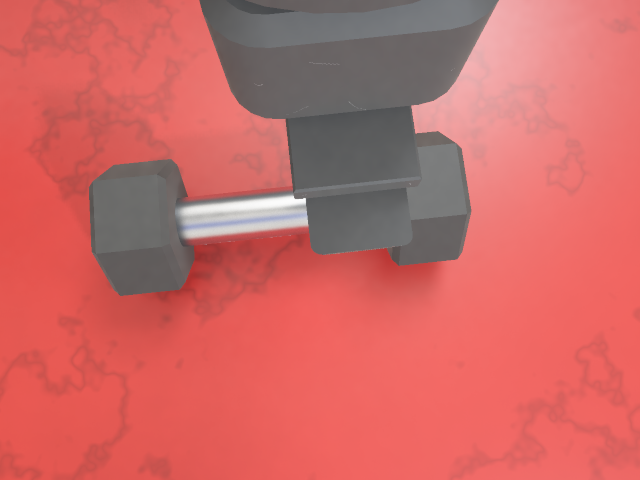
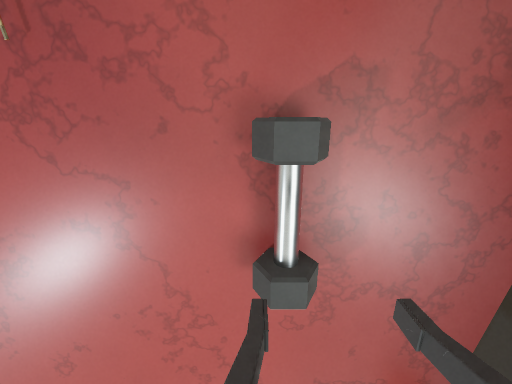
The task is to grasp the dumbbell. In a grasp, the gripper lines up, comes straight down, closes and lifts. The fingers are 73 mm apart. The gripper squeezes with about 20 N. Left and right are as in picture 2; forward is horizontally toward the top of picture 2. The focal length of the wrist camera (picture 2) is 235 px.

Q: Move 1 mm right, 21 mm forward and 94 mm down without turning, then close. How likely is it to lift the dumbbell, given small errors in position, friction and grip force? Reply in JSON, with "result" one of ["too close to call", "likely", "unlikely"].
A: {"result": "too close to call"}
